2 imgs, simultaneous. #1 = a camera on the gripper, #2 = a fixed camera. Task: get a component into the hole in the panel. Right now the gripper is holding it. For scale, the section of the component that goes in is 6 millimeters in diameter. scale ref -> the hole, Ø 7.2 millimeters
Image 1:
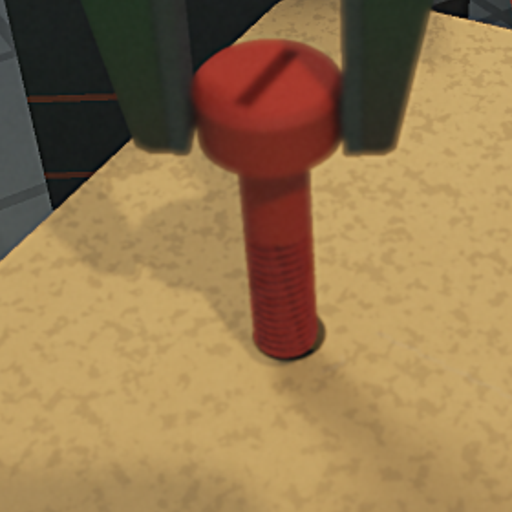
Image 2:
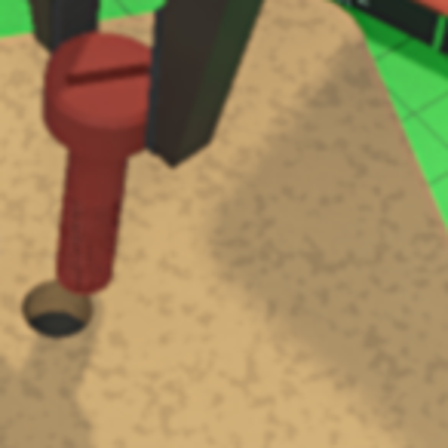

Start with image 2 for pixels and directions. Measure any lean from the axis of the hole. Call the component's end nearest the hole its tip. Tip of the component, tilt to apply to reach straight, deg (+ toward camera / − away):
-1.5°

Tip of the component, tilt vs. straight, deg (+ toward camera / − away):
1.5°

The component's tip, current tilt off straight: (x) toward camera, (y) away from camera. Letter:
x

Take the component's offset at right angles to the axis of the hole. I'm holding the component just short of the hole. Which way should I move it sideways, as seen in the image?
Left.

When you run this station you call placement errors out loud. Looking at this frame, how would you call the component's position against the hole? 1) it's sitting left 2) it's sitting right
2

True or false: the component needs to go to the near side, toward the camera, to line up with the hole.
True

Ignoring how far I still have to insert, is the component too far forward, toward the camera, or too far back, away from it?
It's too far back.

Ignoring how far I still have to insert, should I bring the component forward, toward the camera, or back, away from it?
I should bring it forward.

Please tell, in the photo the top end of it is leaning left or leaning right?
right
